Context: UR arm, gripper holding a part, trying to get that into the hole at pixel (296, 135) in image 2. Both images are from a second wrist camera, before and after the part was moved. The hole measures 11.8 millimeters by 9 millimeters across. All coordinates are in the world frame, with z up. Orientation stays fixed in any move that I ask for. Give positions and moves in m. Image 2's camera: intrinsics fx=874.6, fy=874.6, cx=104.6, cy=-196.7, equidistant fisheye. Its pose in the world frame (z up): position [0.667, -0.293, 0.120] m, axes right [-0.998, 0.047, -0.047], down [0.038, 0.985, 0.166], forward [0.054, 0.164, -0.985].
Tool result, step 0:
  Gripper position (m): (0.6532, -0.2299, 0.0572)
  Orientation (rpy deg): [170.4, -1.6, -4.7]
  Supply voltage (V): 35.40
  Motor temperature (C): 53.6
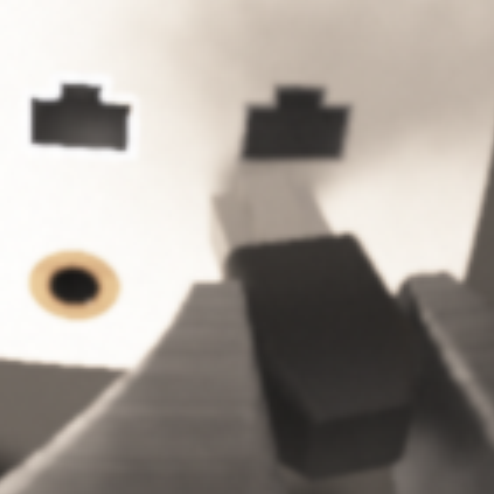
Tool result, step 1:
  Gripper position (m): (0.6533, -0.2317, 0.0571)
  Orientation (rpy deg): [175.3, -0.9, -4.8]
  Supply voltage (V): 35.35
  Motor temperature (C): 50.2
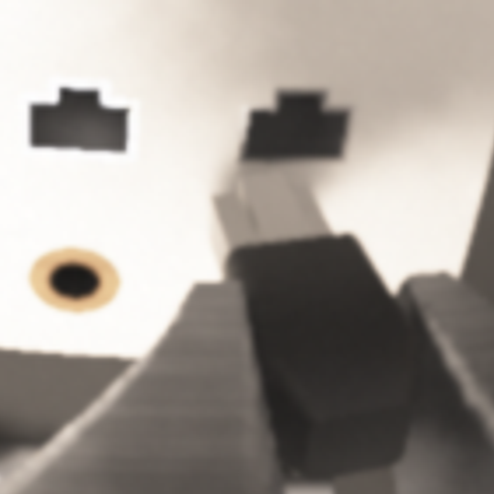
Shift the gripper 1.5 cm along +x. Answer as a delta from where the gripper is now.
(0.0150, 0.0000, 0.0000)
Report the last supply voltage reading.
35.35 V
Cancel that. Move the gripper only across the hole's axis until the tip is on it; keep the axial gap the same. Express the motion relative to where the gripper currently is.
(-0.0044, -0.0093, 0.0000)
